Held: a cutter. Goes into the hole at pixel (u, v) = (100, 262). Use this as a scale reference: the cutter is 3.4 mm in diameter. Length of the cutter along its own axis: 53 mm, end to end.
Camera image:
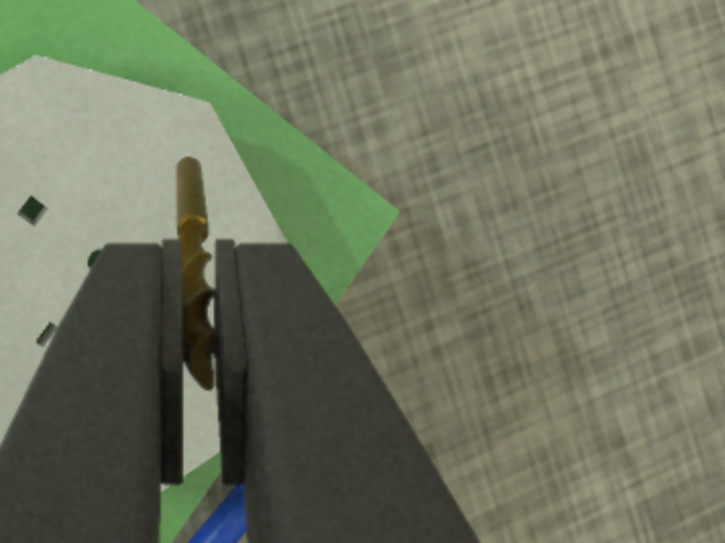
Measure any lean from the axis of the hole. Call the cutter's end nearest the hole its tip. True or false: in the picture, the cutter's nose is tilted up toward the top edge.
True

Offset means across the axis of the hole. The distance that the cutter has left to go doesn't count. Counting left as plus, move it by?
10 mm

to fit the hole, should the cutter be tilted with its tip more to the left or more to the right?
left

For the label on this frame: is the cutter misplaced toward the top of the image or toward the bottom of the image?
Top
